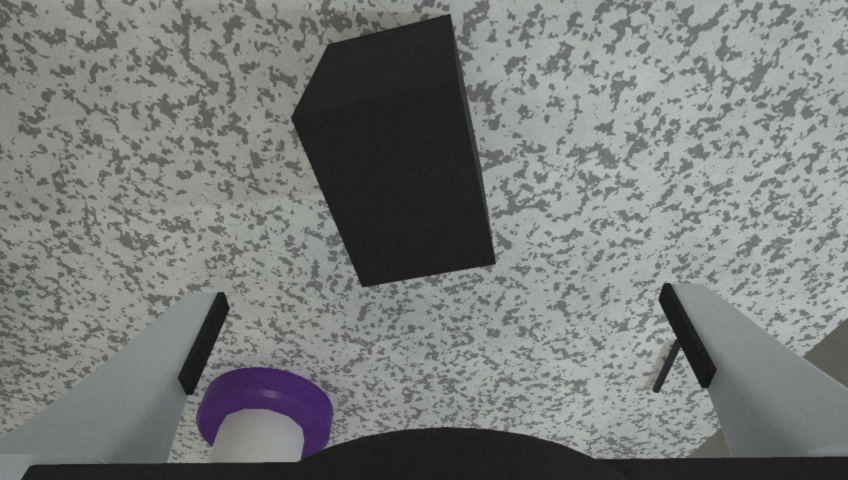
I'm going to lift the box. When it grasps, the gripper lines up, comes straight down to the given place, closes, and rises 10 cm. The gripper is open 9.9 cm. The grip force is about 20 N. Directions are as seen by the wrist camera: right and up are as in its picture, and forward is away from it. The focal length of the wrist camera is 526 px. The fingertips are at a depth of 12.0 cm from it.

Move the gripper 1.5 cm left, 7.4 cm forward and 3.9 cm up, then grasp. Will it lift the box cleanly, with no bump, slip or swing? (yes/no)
yes
